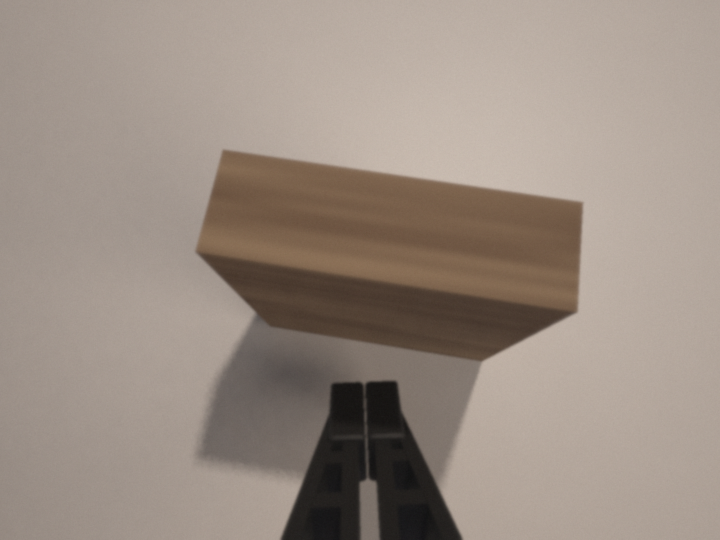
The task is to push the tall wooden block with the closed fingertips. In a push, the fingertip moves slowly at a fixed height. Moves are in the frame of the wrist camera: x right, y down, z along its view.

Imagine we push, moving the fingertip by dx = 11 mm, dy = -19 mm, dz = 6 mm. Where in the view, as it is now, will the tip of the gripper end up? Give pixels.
(410, 314)

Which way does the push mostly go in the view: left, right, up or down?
up

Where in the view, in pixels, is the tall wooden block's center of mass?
(384, 281)

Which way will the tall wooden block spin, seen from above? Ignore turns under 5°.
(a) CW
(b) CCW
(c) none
b

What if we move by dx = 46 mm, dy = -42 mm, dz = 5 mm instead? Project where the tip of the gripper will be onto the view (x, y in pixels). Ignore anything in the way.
(558, 219)

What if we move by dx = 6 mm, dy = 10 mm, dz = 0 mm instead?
(389, 444)
